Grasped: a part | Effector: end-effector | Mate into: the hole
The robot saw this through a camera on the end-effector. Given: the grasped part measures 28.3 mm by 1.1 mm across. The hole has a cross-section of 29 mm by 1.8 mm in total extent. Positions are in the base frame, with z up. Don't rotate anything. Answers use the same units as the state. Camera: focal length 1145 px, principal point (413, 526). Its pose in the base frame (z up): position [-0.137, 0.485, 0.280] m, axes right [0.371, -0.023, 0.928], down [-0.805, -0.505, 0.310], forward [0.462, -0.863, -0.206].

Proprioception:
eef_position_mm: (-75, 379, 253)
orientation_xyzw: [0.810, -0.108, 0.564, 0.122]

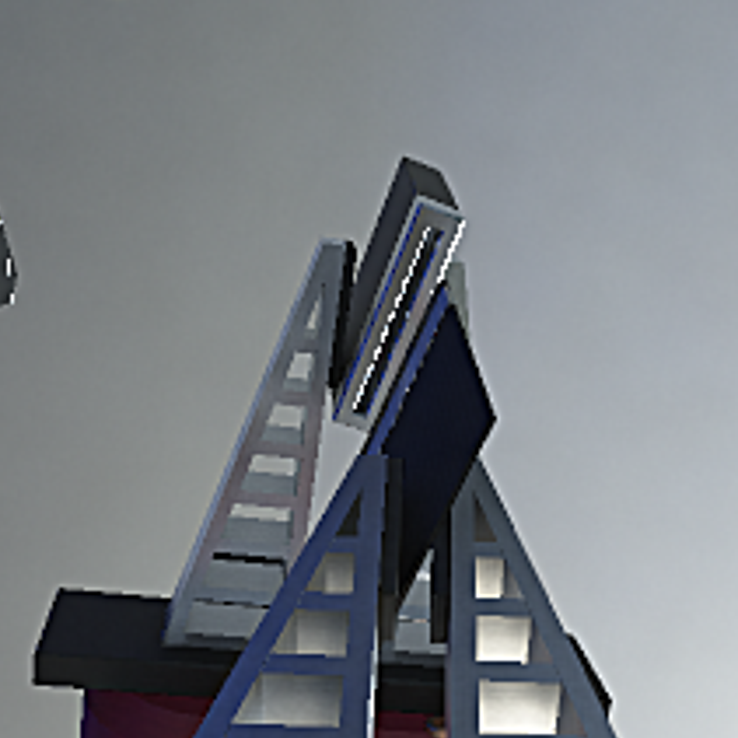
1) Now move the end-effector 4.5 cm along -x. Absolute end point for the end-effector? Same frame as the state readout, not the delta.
(-120, 379, 253)

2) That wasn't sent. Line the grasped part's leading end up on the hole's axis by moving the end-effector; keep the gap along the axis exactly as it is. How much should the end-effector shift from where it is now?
(2, 2, 0)
